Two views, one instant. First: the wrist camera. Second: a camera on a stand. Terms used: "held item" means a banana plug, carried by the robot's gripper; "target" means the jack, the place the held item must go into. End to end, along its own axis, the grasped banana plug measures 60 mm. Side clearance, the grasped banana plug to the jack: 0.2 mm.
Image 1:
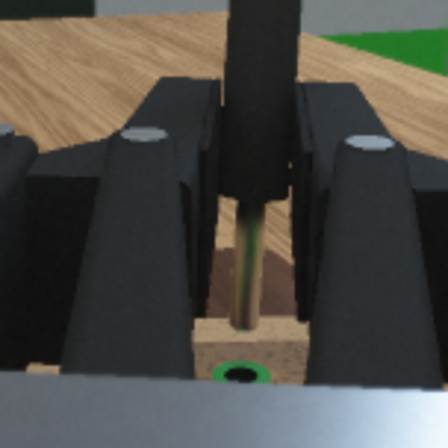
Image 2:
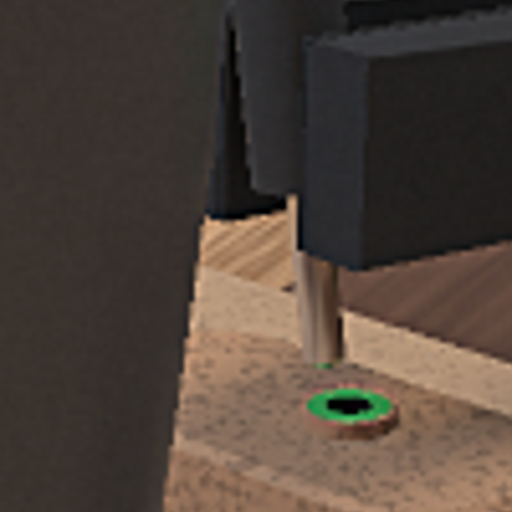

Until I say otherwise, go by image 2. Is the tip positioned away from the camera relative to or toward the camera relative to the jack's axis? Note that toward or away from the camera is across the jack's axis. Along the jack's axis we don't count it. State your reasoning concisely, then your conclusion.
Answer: Image 2: tip at x=324, y=362, jack at x=349, y=405
Image 1: tip at x=243, y=328, jack at x=241, y=375
Let g be the gap along the axis, d the offset away from image 2's camera, and s the offset to the right in image 2
s ≈ -2.3 mm
In image 2 it looks 3.9 mm out along the axis: 0.93 g + 0.38 d = 3.9
In image 1 it looks 0.1 mm across the axis (right is positive): 0.74 d - 0.67 s = 0.1
Solving: g = 5.0 mm, d = -1.9 mm
Final answer: toward

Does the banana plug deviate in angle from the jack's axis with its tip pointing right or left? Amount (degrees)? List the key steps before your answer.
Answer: Tip at x=324, y=362
30 mm back along its center line: x=292, y=50
If it were straight, that would be at x=330, y=47
The difference has a component of 37.7 px left
At about 11.32 px/mm, that's 37.7 / 11.32 = 3.3 mm
Its rear end leans asin(3.3 / 30) = 6° that way, so its tip points right
Final answer: right, 6°

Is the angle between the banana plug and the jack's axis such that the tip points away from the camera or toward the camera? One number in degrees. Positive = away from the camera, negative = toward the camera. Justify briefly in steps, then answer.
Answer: If it were straight, the banana plug would be seen about 69° from end-on
It's seen about 68° from end-on
Its rear end leans 69 - 68 = 1° toward the camera, so its tip points away from the camera
Final answer: 1
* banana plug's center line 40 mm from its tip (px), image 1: x=263, y=29
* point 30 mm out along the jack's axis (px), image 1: x=243, y=151
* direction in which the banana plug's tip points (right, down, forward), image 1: [-0.07, 1.00, 0.00]
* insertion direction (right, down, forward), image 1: [-0.01, 0.99, 0.10]
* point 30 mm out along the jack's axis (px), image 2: x=355, y=96
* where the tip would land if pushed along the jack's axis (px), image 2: x=323, y=413
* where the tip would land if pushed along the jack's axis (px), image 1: x=242, y=364
